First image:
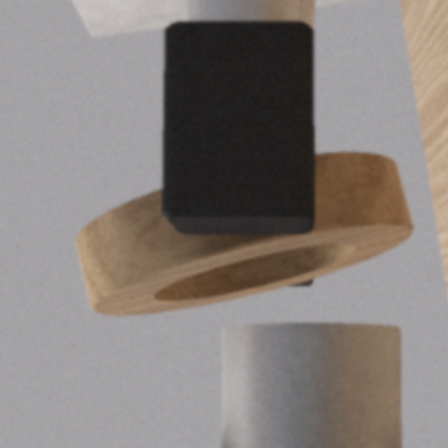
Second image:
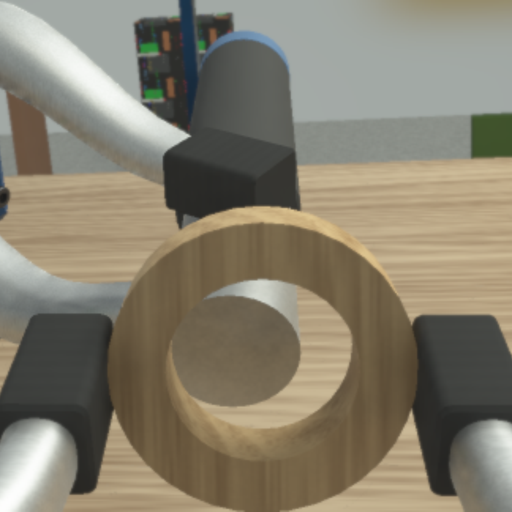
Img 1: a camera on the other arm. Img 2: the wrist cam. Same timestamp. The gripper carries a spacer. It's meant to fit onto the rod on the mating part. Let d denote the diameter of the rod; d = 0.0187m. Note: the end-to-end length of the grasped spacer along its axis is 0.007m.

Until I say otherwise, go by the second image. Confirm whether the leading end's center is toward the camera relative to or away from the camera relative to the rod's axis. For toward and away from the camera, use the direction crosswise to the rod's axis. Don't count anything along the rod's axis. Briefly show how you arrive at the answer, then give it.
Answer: The second image: leading end at (261, 345), rod at (231, 353)
The first image: leading end at (255, 273), rod at (311, 328)
Let g be the gap along the axis, d the offset away from the second image's camera, and s the offset to the right in the second image
s ≈ 3.9 mm
In the second image it looks -1.1 mm out along the axis: 0.63 g + 0.78 d - 0.02 s = -1.1
In the first image it looks 6.0 mm out along the axis: 1.0 g - 0.06 s = 6.0
Solving: g = 6.2 mm, d = -6.3 mm
Answer: Toward

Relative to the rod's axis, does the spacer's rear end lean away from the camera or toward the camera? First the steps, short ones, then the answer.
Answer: If it were straight, the spacer would be seen about 38° from end-on
It's seen about 24° from end-on
Its rear end leans 38 - 24 = 14° toward the camera, so its leading end points away from the camera
Answer: Toward

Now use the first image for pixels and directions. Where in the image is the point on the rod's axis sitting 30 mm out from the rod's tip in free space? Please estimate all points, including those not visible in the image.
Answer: (311, 51)

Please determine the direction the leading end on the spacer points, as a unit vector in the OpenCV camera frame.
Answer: [0.25, 0.96, -0.12]

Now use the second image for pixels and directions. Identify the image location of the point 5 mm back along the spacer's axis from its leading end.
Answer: (262, 362)

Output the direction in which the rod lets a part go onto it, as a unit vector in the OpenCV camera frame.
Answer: [0.02, -0.41, 0.91]

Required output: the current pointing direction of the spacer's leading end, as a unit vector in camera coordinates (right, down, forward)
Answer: [0.00, -0.17, 0.99]

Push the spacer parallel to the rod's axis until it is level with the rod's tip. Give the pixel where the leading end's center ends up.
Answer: (261, 315)

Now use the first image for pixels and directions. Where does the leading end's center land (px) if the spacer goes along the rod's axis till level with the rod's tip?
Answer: (254, 330)
